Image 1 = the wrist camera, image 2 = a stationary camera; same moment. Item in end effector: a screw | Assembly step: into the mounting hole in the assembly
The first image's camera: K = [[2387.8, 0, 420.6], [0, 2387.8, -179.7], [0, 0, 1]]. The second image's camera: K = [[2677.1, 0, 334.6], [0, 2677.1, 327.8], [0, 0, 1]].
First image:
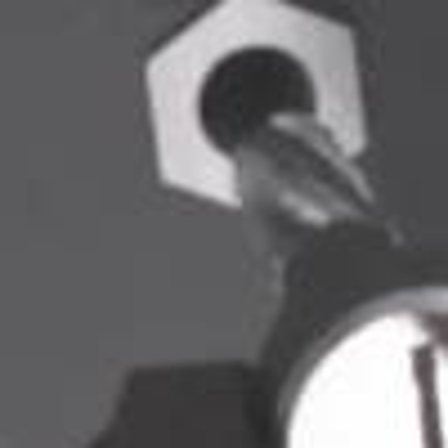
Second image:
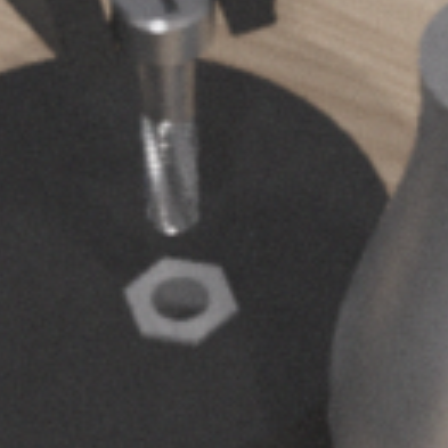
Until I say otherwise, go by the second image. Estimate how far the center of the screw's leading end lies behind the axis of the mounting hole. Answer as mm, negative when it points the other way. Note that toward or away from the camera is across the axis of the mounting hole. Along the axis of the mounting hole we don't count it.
0
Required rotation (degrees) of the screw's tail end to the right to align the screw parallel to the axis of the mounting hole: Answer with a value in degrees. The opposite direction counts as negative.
0
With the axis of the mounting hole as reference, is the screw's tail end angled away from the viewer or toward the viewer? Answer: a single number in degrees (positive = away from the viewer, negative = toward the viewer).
-2
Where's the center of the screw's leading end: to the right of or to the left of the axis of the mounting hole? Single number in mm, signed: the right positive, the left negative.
-1
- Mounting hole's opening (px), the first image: (257, 104)
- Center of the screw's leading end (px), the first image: (287, 167)
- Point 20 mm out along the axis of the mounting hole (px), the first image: (296, 167)
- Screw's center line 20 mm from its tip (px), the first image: (334, 260)
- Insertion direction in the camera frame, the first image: [-0.20, -0.10, 0.97]
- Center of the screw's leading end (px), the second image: (172, 214)
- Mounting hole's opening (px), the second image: (180, 298)
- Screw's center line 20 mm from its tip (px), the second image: (168, 125)
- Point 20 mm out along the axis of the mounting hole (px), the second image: (176, 212)
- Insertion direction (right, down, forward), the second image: [-0.01, 0.65, 0.76]
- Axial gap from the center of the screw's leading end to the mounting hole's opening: 20 mm
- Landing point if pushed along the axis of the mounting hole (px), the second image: (177, 299)
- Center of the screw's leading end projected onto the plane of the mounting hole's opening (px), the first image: (249, 105)
